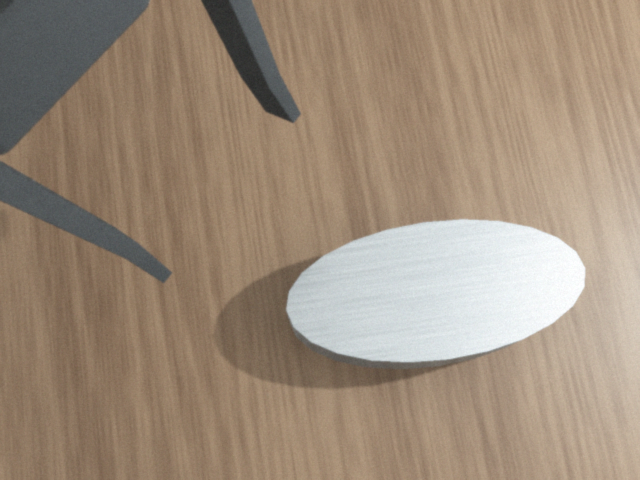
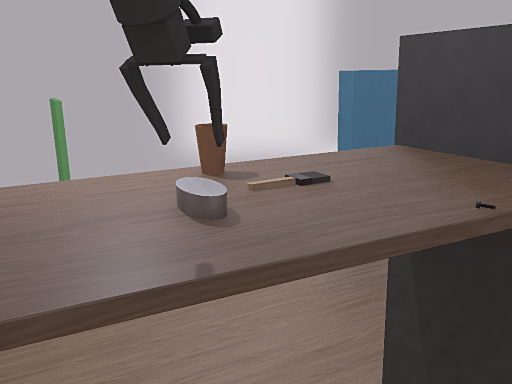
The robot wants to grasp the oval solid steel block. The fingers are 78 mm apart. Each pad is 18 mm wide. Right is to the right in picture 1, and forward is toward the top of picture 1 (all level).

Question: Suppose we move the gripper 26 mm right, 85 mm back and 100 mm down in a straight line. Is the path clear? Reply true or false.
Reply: false
